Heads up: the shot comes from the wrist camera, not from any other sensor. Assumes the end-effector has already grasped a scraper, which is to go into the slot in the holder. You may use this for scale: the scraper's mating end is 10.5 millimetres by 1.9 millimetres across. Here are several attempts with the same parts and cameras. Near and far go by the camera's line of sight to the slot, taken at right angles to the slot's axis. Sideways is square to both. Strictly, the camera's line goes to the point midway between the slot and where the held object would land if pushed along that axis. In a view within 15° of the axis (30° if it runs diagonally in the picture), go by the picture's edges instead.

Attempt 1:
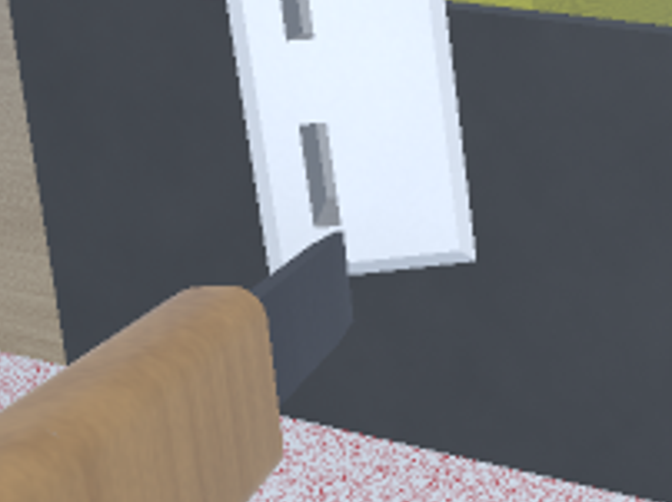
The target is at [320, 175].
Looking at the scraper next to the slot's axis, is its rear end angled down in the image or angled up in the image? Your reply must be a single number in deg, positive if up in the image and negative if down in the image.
-1
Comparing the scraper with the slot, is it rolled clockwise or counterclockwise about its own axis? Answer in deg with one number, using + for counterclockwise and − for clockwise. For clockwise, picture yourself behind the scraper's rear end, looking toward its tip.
-2
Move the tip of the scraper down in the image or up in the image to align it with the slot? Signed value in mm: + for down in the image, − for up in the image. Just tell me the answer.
-10.6
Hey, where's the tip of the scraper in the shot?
[344, 276]

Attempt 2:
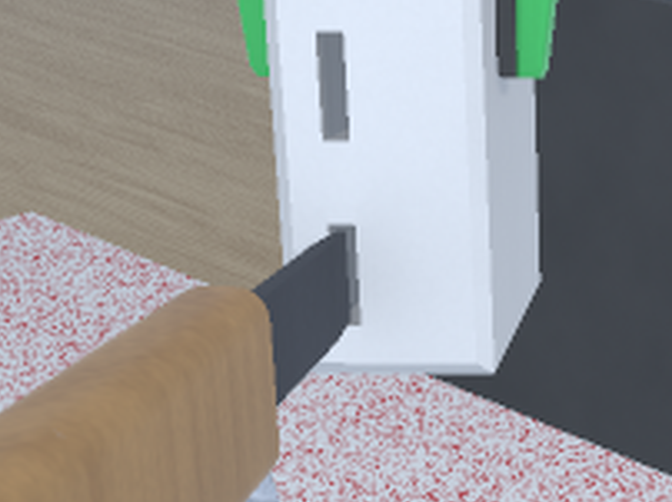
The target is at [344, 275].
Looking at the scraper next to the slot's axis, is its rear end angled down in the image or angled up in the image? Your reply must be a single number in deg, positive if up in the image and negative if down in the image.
0
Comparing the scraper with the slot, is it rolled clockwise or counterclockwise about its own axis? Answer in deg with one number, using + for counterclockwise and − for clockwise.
0
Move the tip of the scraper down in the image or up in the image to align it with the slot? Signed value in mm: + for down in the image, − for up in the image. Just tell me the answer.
0.0
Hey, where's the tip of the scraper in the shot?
[344, 276]

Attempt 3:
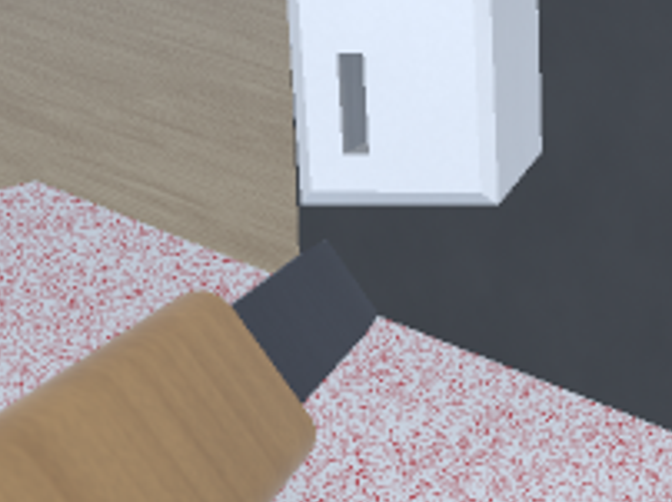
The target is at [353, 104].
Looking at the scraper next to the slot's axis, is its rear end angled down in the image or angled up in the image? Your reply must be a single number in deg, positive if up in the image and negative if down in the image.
0
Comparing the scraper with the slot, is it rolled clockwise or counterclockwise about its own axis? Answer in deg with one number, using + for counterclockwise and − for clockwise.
31
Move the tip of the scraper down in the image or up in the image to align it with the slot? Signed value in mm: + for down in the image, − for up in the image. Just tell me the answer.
-18.1
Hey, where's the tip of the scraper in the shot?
[349, 278]

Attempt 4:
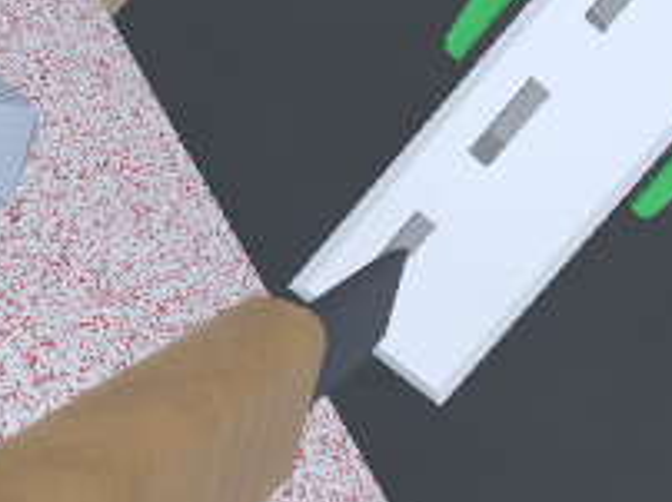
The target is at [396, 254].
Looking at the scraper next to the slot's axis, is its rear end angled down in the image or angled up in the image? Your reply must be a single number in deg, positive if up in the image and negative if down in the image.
0
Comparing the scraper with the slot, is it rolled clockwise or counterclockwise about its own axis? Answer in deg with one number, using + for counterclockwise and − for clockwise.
24
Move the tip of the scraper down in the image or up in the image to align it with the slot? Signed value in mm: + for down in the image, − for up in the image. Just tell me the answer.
-2.0
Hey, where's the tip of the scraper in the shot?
[393, 290]

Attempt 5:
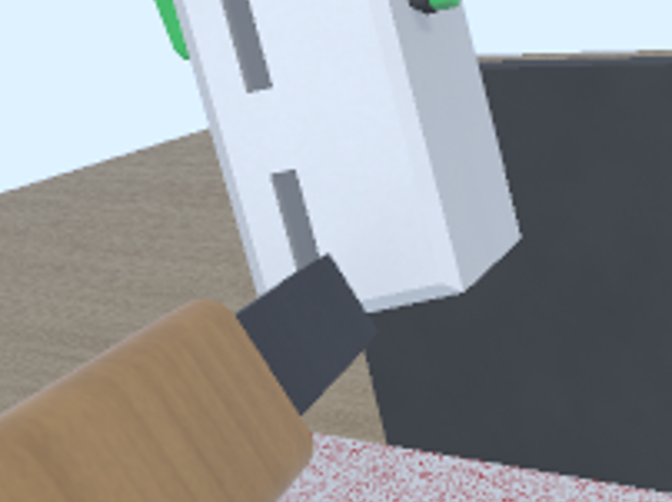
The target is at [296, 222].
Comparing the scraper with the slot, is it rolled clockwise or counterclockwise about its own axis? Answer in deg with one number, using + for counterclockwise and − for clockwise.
16
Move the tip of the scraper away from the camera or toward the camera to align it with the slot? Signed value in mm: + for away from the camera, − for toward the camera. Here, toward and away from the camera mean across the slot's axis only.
2.0
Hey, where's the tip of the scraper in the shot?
[350, 294]

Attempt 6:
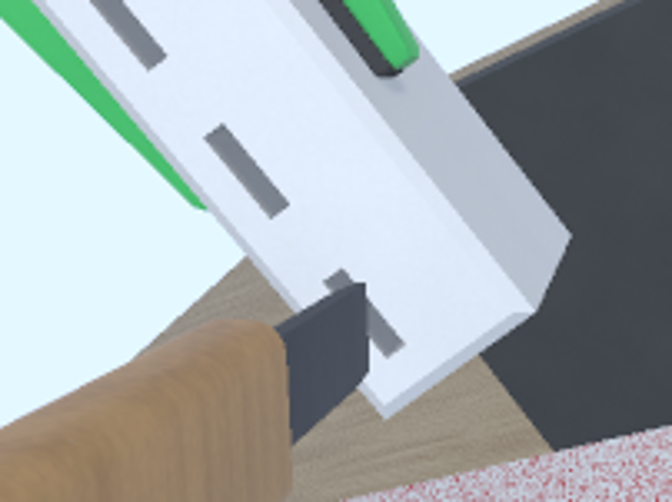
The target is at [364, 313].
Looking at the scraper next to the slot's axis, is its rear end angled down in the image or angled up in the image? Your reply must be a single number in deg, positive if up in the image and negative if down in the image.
4
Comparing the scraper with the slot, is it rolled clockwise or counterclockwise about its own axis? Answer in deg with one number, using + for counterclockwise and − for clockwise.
-36
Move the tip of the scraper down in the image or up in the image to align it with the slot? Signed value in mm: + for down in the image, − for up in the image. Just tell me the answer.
0.6
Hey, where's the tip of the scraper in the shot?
[363, 326]

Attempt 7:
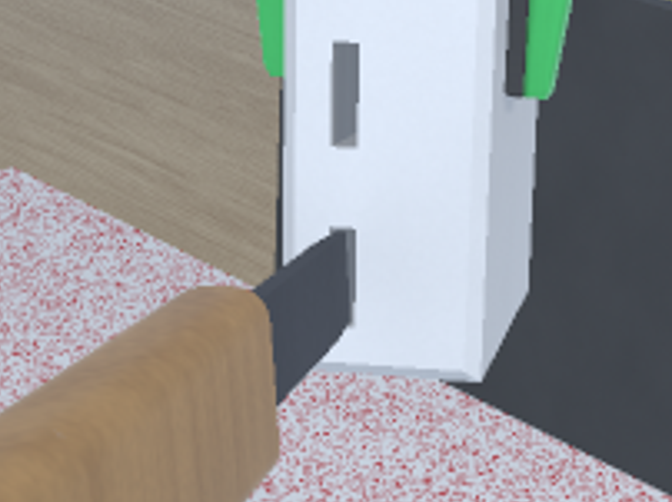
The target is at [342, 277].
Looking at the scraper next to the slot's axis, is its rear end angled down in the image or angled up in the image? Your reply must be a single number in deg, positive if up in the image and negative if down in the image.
0
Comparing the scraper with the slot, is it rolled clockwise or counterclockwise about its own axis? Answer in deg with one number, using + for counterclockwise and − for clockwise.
4
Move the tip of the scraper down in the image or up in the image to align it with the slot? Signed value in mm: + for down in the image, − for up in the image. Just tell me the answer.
1.2
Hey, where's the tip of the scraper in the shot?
[344, 276]

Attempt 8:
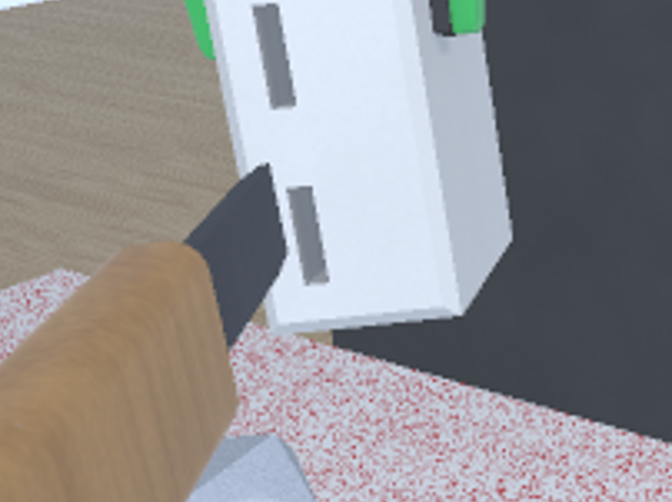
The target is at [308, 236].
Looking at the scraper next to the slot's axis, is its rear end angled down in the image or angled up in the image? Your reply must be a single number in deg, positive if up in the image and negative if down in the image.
-5
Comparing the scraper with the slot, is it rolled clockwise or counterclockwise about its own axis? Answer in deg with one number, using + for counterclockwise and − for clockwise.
-1
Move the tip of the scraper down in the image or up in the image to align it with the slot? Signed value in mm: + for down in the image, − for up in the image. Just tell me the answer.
5.0
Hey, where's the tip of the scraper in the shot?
[274, 208]
